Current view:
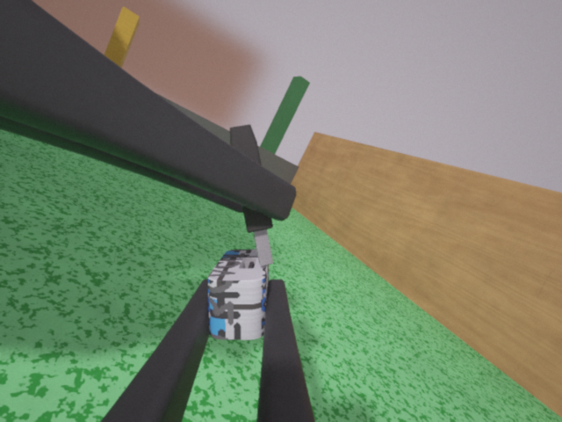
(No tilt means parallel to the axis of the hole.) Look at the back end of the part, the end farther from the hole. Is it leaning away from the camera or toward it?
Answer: Away

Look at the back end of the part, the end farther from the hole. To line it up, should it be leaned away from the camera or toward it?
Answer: Toward it

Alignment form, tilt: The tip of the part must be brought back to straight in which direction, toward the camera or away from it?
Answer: The tip must be brought back 4° away from the camera.

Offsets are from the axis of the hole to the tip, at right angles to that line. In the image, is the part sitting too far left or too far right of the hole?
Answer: Right

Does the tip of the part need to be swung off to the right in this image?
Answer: No.

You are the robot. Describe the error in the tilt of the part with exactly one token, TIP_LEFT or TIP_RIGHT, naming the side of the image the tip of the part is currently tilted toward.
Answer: TIP_RIGHT

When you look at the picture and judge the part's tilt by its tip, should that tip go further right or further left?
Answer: The tip should go further left.
